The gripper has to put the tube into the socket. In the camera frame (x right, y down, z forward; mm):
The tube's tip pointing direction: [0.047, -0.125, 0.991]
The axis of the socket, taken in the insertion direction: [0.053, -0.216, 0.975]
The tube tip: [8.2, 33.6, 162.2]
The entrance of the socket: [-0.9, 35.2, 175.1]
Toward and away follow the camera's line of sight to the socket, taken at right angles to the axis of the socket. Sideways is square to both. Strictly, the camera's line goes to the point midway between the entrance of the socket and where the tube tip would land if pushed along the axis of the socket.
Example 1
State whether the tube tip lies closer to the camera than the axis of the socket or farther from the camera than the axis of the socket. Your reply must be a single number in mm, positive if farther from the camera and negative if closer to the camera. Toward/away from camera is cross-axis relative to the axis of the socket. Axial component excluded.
-5.0
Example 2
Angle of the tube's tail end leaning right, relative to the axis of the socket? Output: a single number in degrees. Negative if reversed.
0
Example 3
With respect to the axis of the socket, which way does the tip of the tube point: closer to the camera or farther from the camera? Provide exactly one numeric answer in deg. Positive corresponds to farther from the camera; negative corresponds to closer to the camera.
+5
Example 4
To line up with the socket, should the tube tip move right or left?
left
